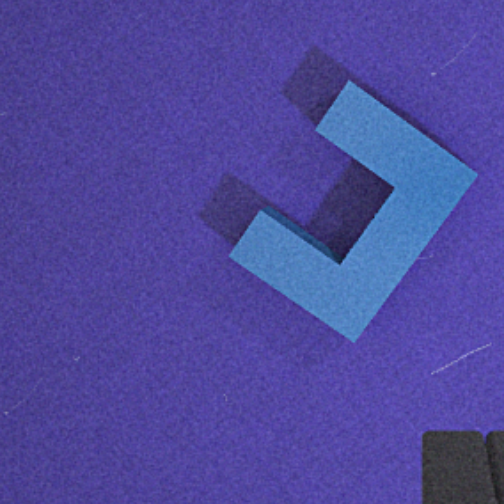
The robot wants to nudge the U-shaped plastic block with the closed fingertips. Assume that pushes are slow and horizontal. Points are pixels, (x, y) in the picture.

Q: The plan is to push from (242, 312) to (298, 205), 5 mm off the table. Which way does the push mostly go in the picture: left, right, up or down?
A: up

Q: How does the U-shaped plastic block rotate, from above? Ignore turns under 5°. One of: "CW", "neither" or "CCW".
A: CW
